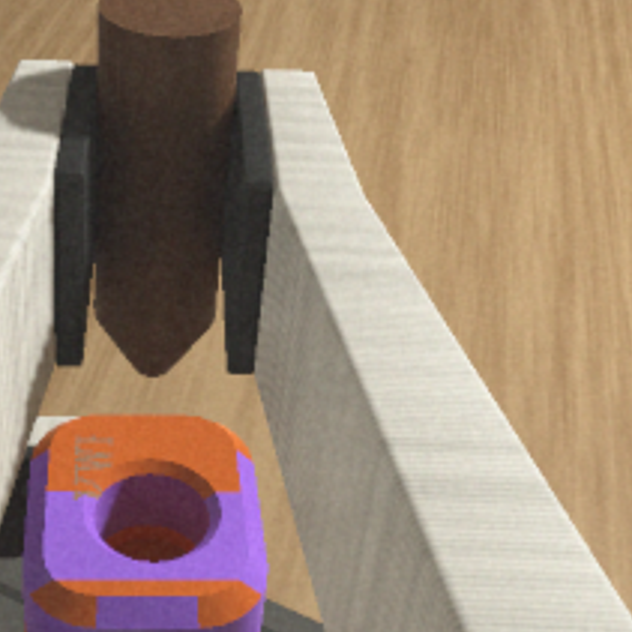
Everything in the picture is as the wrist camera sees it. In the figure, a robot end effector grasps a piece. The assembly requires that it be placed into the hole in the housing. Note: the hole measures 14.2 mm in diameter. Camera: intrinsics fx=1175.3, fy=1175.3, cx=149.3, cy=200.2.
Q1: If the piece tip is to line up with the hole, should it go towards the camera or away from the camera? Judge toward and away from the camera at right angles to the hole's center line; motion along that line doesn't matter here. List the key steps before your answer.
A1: Tip at (152, 364), hole at (152, 508)
Gap along the axis ≈ 24.8 mm
Pushed straight in, it lands at (144, 523)
Its miss has a component of 14.9 px towards the camera
Scale that way ≈ 6.3 px/mm
Offset = 14.9 / 6.3 = 2.4 mm
=> Away
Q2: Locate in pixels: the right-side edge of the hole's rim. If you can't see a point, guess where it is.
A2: (210, 511)
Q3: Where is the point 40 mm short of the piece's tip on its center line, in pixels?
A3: (169, 26)
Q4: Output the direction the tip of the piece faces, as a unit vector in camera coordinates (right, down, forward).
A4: [-0.04, 0.84, 0.54]
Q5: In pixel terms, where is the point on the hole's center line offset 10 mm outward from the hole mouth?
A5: (155, 448)
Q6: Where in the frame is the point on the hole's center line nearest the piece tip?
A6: (160, 350)
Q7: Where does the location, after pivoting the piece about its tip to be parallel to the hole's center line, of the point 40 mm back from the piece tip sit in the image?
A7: (168, 24)
